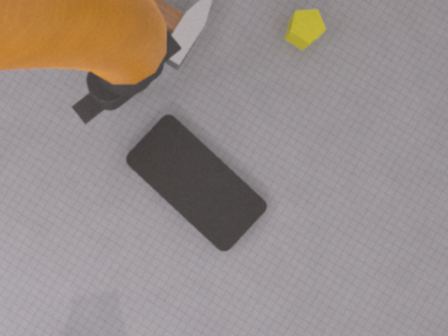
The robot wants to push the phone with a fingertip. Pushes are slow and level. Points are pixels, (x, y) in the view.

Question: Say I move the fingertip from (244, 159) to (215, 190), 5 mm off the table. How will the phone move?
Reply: It slides, and turns clockwise by about 20° (seen from above).
